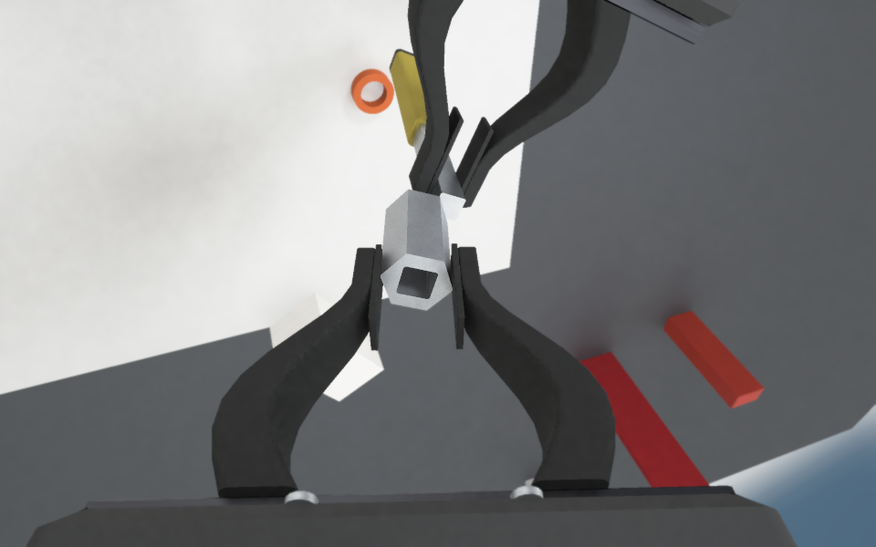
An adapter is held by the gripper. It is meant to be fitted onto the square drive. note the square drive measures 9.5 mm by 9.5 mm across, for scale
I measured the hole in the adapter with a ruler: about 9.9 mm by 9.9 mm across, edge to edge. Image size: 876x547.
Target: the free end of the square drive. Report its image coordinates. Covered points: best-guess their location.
[448, 207]
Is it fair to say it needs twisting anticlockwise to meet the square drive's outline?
No
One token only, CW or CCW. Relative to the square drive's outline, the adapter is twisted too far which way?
CCW
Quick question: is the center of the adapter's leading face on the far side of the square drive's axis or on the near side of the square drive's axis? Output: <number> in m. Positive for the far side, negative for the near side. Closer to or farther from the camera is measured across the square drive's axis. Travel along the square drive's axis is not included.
-0.0047
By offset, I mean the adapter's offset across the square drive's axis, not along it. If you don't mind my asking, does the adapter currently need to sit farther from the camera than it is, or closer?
farther
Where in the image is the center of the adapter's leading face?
[417, 215]
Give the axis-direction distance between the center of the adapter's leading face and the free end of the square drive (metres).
0.0070
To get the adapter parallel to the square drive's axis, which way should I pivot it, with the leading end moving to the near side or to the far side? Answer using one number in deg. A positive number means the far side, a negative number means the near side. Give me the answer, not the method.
-4
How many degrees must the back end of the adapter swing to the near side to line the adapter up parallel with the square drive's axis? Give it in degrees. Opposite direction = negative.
-4
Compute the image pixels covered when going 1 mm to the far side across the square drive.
2.4
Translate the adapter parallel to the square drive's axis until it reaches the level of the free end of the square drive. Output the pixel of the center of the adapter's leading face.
[414, 204]
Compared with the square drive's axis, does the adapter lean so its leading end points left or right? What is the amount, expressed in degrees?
6° right
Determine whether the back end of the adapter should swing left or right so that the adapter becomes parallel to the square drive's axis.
Right
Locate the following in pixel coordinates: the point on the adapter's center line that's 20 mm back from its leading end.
[416, 250]
